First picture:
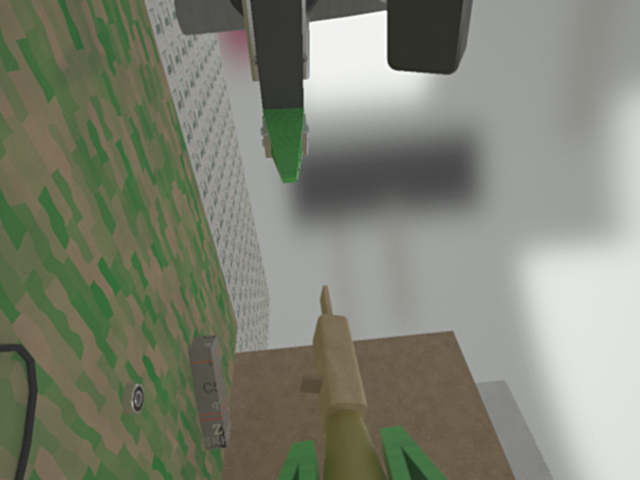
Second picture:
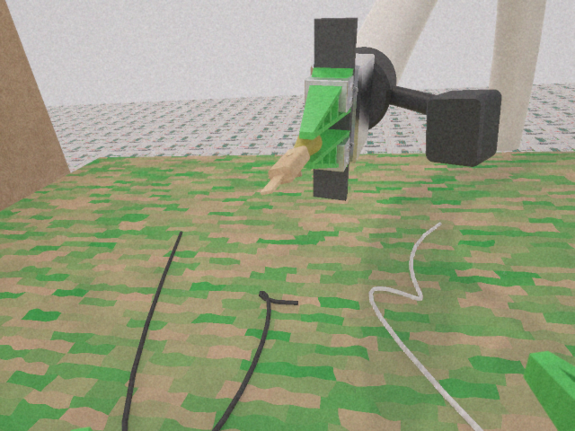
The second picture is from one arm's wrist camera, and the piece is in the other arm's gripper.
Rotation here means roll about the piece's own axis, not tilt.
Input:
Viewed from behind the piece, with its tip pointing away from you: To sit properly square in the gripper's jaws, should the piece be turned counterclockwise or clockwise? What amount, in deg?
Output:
Counterclockwise, 19 deg
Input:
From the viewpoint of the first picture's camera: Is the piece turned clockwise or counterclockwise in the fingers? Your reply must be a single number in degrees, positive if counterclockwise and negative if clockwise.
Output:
-19
